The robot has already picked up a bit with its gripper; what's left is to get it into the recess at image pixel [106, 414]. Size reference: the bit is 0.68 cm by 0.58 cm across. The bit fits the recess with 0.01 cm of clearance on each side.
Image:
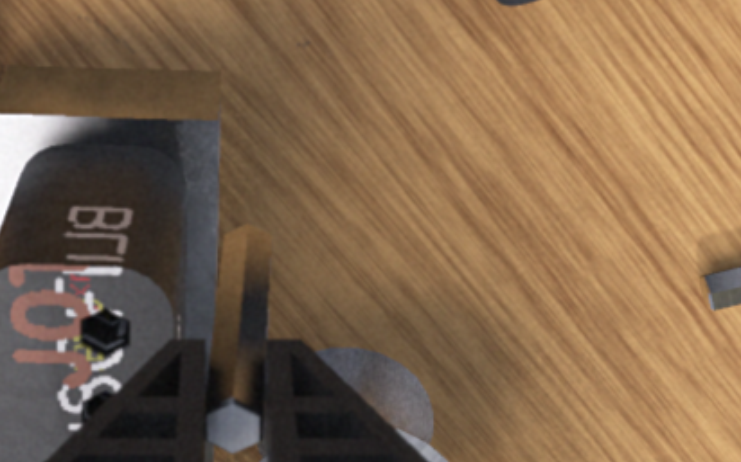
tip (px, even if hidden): (248, 245)
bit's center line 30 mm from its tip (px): (235, 394)
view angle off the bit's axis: 30.0 degrees
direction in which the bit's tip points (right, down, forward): [0.06, -0.35, 0.94]
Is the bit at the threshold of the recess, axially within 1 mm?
yes
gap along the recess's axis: 0.3 mm
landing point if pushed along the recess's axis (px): (248, 244)
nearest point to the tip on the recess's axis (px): (105, 415)
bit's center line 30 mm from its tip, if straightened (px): (246, 390)
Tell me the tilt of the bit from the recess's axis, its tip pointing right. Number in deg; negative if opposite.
2.0
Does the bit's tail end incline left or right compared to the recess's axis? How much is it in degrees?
left, 2.0 degrees
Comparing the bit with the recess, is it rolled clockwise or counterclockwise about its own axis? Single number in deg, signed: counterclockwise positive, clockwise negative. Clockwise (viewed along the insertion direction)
1.2
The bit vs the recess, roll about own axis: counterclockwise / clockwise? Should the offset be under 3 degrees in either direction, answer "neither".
neither
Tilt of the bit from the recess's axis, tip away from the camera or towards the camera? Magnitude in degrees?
towards, 1.2 degrees
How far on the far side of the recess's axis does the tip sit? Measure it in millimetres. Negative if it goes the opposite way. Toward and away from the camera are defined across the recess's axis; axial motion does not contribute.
-26.7
